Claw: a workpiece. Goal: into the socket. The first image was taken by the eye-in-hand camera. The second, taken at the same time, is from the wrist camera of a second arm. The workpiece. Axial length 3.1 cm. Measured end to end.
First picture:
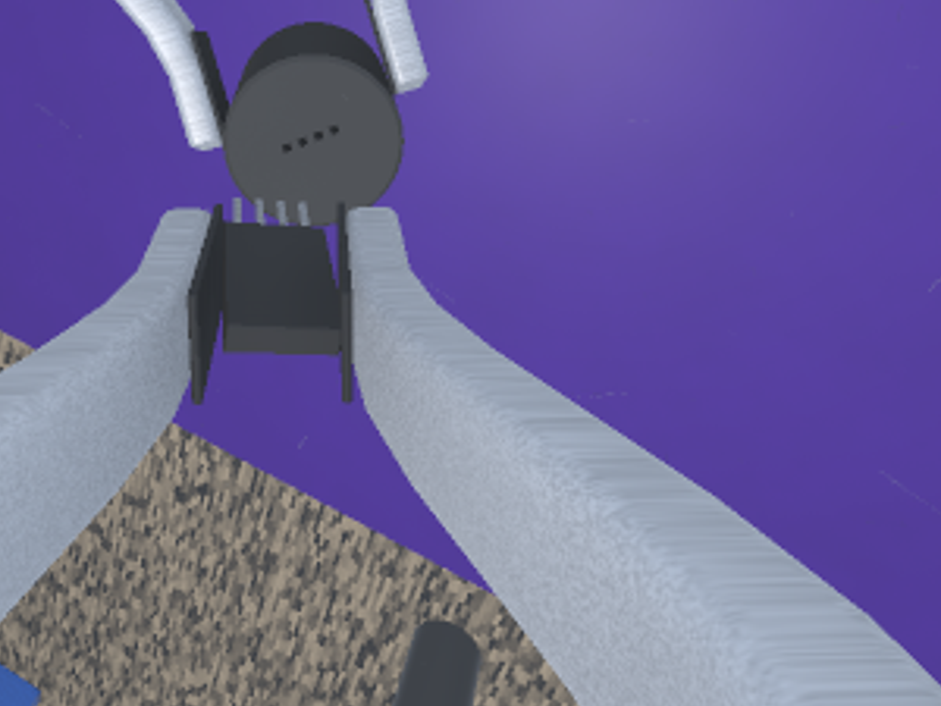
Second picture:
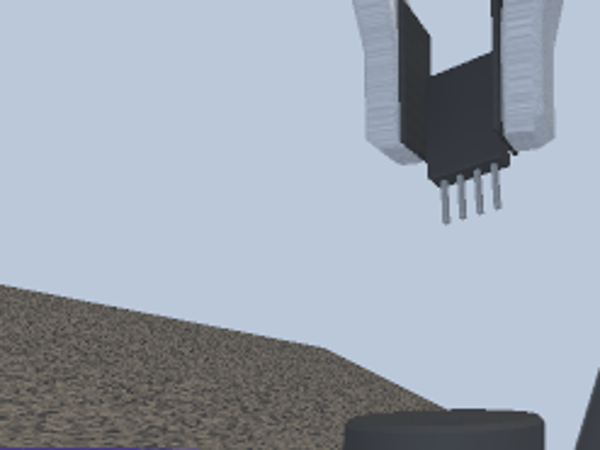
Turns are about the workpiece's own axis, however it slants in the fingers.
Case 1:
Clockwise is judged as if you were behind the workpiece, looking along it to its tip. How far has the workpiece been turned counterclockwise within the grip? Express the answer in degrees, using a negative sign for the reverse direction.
-10
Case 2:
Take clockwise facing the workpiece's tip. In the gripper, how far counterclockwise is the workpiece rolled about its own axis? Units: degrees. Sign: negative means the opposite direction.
10
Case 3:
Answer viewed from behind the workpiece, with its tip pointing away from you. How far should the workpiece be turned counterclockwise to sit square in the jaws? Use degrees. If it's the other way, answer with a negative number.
10
